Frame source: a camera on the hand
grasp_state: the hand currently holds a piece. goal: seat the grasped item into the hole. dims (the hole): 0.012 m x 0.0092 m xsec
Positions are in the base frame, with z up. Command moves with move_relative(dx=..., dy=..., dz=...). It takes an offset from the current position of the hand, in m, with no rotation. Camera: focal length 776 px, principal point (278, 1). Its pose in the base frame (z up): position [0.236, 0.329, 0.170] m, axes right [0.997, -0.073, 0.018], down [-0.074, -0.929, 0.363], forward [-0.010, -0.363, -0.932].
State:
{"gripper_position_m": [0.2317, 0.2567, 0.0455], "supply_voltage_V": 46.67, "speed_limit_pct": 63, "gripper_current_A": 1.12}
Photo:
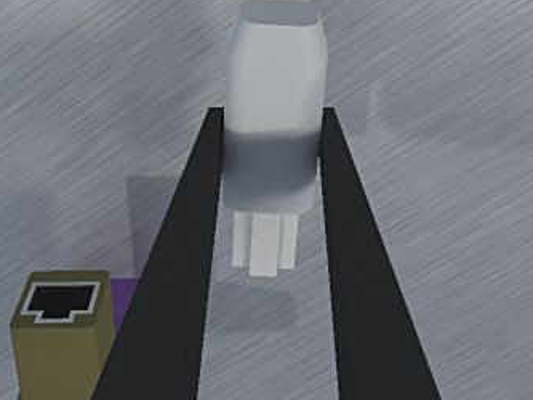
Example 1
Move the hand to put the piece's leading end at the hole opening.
move_relative(dx=-0.0414, dy=-0.0095, dz=-0.0034)

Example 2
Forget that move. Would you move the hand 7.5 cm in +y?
move_relative(dx=0.0000, dy=0.0750, dz=0.0000)
